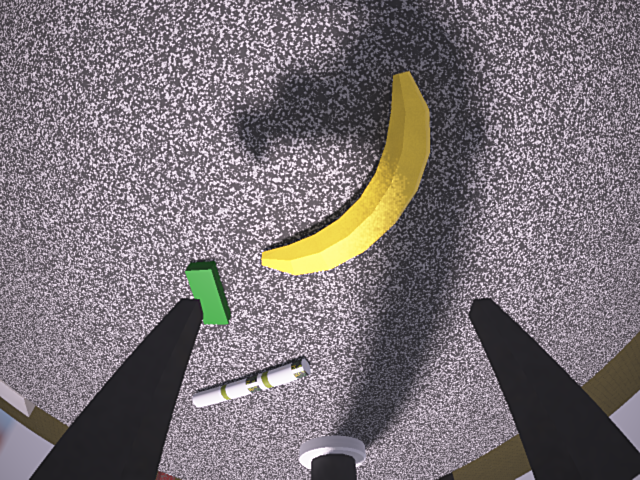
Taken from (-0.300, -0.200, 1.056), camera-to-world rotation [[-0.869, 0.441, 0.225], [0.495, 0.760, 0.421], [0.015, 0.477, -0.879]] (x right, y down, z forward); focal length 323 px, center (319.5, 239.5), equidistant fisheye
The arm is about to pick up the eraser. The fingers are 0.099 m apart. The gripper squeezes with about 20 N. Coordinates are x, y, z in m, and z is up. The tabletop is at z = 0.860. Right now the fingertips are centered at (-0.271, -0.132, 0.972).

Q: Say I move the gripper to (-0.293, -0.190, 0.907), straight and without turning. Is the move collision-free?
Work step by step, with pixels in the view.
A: Path of the gripper's tip: (341, 310) to (311, 107)
Height above the table: 0.112 m to 0.047 m
Nothing is in the way.
Answer: Yes.
